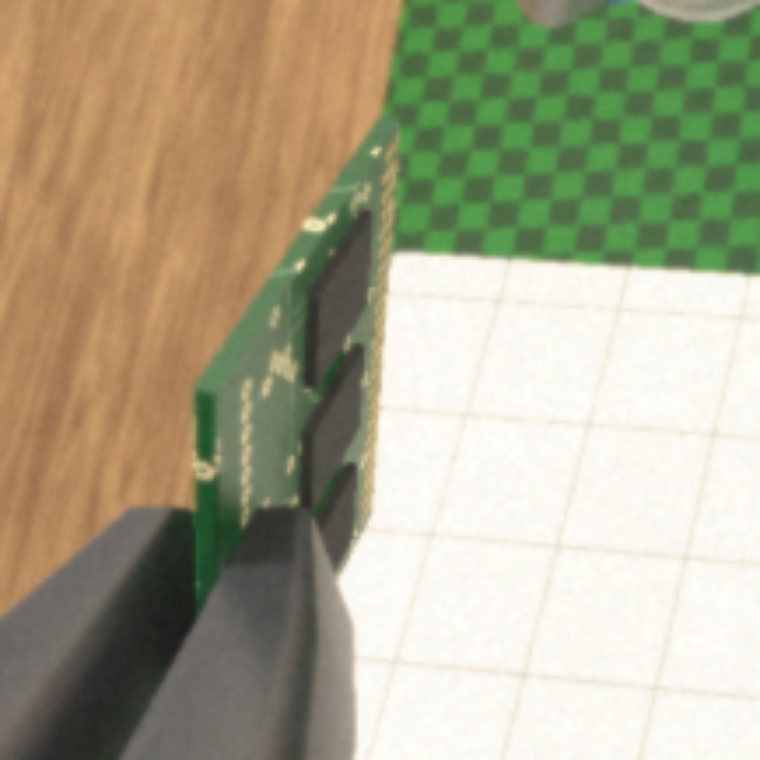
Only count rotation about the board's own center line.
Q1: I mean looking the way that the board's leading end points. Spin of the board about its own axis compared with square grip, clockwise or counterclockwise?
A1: clockwise
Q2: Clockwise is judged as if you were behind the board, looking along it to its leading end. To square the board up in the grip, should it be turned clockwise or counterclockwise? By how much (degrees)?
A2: counterclockwise, 18.3°
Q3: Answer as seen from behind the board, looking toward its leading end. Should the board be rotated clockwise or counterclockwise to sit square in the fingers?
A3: counterclockwise
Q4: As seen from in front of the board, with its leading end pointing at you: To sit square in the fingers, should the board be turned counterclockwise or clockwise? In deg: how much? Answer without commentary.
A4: clockwise, 18.3°
